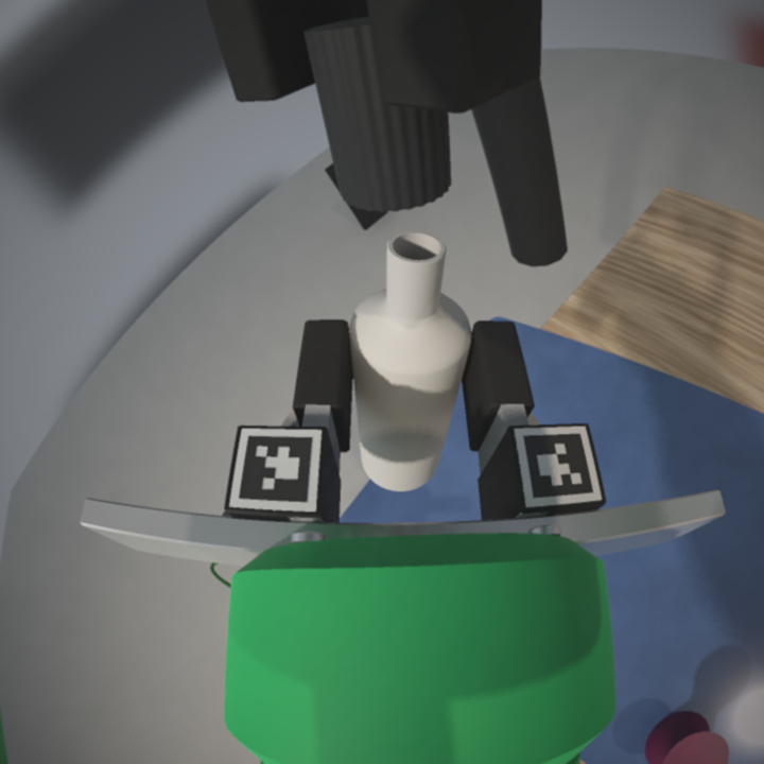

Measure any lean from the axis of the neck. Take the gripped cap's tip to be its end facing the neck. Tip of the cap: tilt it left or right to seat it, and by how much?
Left by 7.1°
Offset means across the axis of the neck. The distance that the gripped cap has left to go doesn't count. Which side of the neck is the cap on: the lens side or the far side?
the lens side
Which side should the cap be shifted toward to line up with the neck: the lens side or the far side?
the far side
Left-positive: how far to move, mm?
-4.2 mm
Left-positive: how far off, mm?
4.2 mm
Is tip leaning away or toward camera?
away
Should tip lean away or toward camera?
toward
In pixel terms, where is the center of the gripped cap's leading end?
(395, 183)
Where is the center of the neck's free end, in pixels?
(416, 246)
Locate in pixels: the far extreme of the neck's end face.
(416, 230)
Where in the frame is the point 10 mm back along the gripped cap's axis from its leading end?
(387, 124)
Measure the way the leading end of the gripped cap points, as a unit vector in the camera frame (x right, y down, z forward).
[0.13, 0.56, 0.82]
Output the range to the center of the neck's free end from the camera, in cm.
8.0 cm
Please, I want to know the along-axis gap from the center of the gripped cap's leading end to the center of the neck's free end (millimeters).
16.9
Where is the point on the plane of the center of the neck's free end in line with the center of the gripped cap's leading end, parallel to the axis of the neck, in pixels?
(393, 267)
